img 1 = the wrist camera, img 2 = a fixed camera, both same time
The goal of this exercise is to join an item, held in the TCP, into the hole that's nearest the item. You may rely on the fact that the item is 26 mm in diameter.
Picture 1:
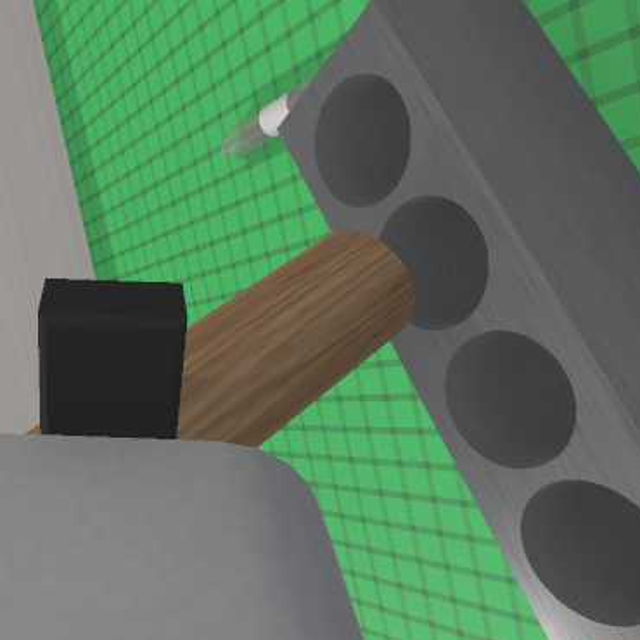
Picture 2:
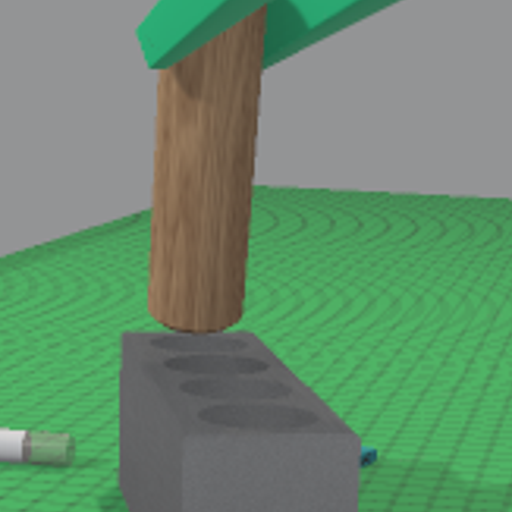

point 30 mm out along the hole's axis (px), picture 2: (219, 255)
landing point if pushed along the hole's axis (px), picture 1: (406, 273)
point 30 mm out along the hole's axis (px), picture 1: (323, 288)

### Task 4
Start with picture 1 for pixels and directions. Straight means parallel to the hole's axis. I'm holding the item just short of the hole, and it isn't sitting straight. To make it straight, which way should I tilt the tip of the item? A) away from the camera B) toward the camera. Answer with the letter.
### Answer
B

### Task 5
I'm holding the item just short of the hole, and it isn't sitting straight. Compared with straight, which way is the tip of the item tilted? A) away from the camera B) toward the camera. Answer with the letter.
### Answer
A
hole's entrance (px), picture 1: (428, 264)
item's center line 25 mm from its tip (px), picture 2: (200, 230)
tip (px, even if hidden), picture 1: (363, 283)

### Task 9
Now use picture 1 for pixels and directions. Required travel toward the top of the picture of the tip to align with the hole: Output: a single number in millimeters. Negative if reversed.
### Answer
0.9

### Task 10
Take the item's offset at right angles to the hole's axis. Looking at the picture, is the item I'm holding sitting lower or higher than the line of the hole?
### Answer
lower
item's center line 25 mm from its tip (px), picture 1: (291, 335)
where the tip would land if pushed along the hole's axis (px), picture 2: (193, 363)

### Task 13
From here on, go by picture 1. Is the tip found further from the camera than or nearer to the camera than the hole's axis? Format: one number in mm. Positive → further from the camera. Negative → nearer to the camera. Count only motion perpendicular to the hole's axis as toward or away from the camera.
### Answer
6.2

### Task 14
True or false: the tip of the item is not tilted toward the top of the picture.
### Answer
False

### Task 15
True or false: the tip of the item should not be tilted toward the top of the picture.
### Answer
True
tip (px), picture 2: (194, 315)
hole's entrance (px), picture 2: (216, 364)

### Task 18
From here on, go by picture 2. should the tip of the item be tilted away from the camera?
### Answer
no
